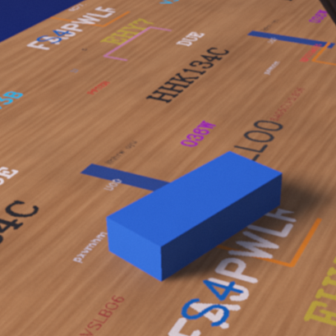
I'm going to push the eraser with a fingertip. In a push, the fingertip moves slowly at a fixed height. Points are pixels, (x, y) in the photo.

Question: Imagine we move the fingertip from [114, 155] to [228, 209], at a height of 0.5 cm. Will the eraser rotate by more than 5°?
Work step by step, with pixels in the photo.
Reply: In the photo, it goes mostly right.
The center of mass is at [198, 210]. Projected to the push's height, it's at [198, 215].
The push's line passes above the center of mass.
Pushing right, above the center of mass, turns it clockwise.
Answer: Yes.
